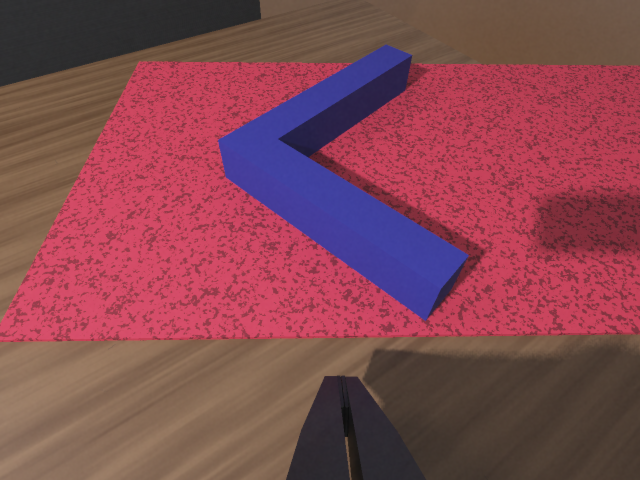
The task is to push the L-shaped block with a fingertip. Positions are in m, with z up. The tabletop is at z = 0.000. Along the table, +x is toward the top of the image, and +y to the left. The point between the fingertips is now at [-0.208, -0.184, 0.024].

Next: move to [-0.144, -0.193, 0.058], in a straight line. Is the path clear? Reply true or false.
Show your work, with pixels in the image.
Path of the gripper's tip: [340, 388] to [362, 201]
Height above the table: 0.024 m to 0.058 m
Nothing is in the way.
Answer: true

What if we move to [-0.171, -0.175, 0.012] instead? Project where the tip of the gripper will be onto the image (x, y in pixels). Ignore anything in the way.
[317, 314]

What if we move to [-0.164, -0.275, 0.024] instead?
[541, 289]

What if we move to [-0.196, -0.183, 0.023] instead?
[337, 358]

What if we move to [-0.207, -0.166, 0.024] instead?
[294, 384]
